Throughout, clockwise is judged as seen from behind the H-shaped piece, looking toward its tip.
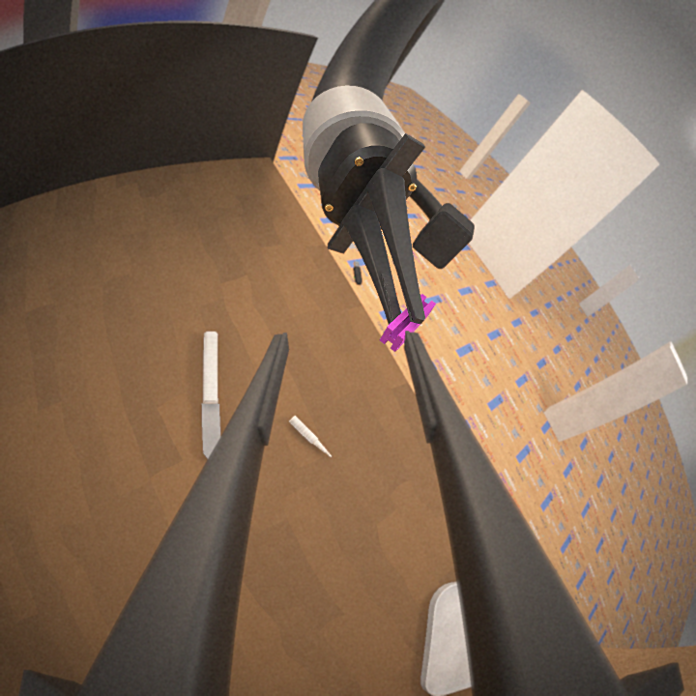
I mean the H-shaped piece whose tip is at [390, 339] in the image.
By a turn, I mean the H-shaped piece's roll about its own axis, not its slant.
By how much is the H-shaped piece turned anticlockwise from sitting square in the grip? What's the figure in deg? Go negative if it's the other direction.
-13
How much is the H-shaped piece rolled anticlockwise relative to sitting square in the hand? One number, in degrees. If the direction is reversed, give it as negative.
-13
